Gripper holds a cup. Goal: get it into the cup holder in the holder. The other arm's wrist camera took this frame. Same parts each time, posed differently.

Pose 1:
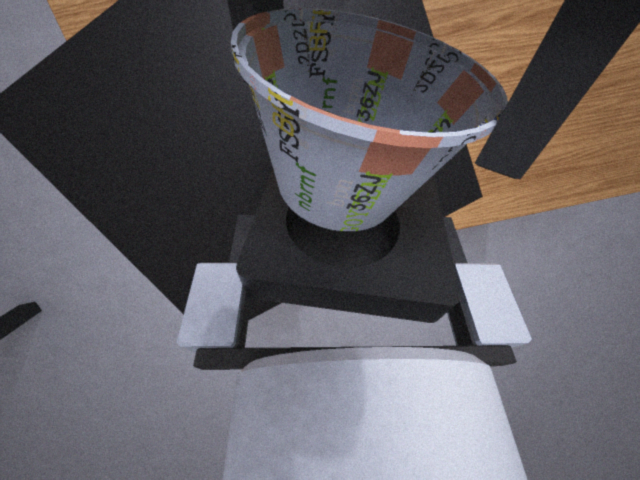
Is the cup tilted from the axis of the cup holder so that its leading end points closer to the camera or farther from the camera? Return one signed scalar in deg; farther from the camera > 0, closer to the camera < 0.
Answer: 1
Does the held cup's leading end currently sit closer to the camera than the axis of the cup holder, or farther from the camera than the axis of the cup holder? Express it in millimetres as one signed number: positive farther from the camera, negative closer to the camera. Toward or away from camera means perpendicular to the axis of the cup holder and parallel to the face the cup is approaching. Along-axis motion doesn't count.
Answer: -7.6
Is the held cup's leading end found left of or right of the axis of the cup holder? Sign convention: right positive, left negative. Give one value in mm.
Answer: -3.7

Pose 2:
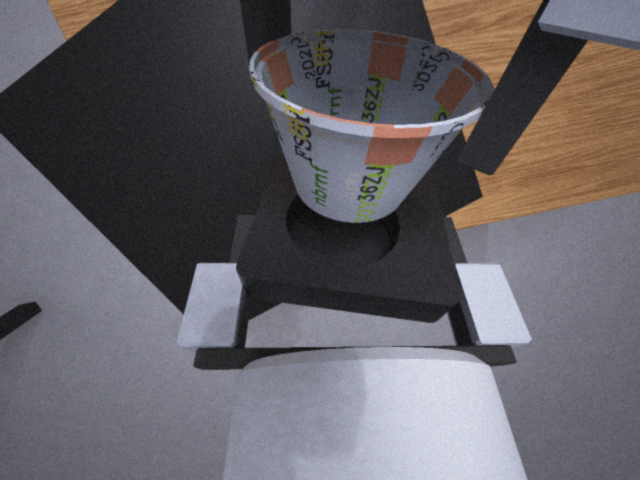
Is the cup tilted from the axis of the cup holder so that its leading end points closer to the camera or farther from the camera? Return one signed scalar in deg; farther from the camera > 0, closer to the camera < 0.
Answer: 0
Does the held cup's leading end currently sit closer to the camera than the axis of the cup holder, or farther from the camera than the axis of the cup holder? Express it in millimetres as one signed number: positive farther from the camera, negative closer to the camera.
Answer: 0.0
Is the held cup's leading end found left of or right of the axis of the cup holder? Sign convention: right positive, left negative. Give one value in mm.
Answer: 0.0

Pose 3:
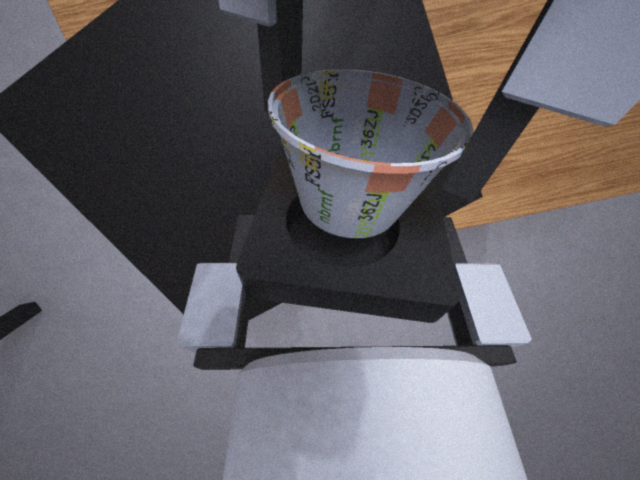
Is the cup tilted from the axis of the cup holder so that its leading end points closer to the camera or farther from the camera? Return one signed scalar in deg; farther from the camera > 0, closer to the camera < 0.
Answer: -2
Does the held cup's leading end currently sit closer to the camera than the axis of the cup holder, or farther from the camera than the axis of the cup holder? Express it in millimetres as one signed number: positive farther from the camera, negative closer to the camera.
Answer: 2.7
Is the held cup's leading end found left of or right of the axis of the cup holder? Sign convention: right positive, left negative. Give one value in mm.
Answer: 1.3

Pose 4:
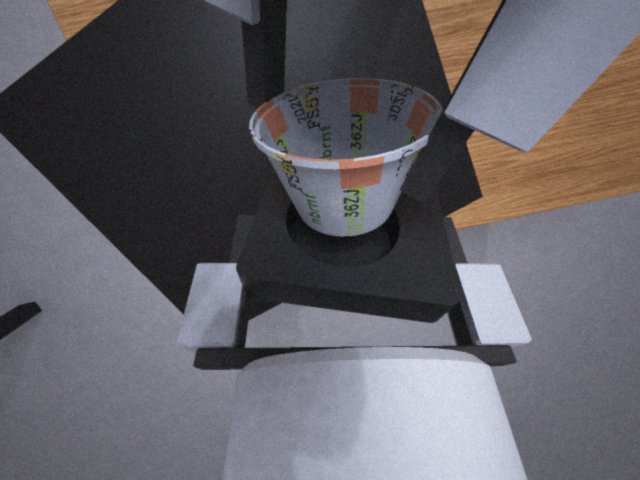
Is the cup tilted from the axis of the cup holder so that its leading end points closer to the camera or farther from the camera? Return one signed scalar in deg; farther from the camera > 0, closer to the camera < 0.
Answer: -3
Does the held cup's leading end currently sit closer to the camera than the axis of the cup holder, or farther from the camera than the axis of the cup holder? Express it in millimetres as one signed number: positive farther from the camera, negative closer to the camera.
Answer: 5.0

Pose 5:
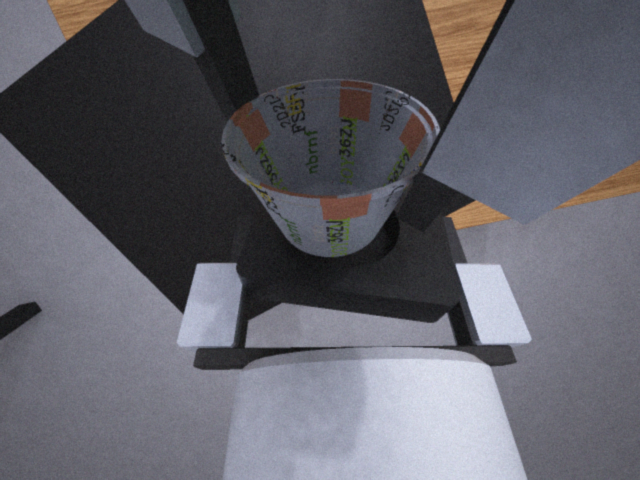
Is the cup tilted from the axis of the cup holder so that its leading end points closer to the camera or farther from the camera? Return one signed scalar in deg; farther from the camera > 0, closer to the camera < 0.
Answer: 1
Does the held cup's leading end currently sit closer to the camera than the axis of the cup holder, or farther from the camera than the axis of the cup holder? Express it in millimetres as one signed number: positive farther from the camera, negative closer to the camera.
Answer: -5.1
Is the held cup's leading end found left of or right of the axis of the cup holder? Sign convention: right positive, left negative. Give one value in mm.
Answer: -5.3
